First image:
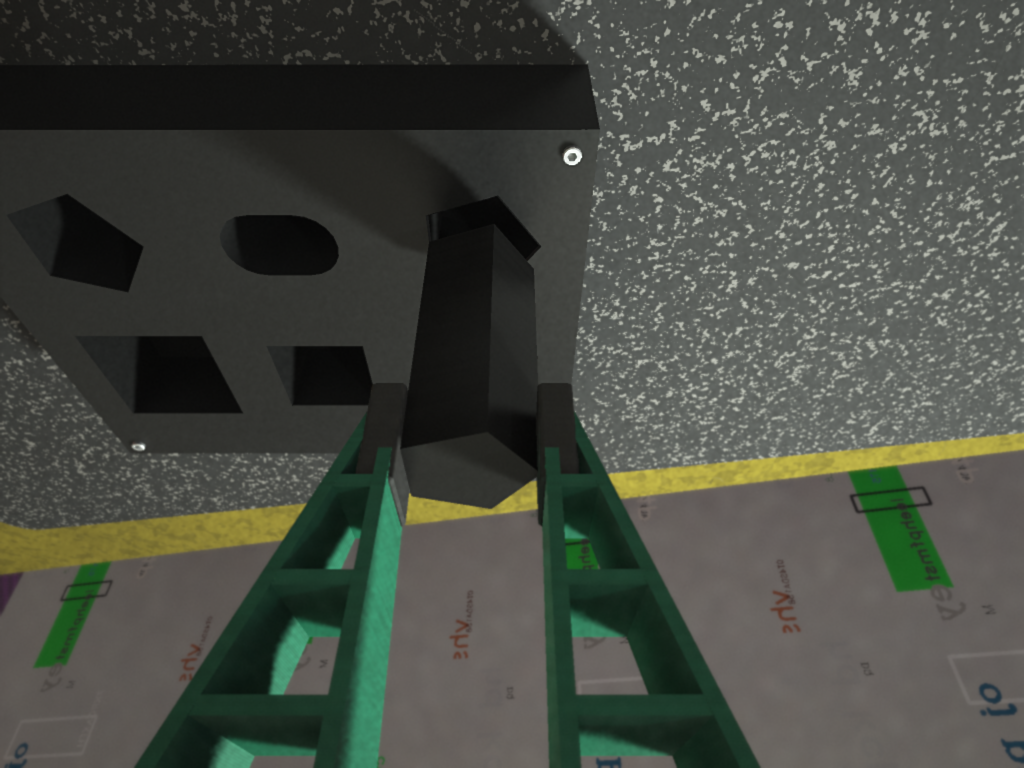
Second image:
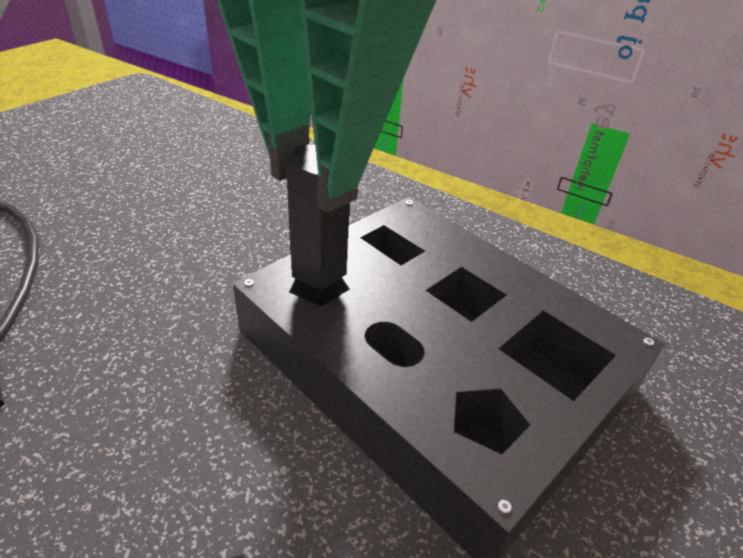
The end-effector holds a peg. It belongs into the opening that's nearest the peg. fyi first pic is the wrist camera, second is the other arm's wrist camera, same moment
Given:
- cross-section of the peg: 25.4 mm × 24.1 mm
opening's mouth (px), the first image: (479, 246)
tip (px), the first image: (477, 268)
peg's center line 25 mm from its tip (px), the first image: (473, 344)
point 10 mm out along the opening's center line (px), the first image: (478, 272)
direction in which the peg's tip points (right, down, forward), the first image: [0.00, -0.76, 0.65]
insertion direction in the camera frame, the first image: [0.00, -0.76, 0.65]
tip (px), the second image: (319, 270)
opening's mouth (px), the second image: (319, 284)
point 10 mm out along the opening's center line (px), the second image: (319, 267)
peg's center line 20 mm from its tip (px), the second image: (318, 234)
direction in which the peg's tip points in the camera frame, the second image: [-0.06, 0.76, 0.64]
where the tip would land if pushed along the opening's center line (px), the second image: (319, 284)
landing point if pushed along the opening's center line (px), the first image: (479, 245)
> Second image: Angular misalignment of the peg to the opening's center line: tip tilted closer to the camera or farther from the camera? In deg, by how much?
0°
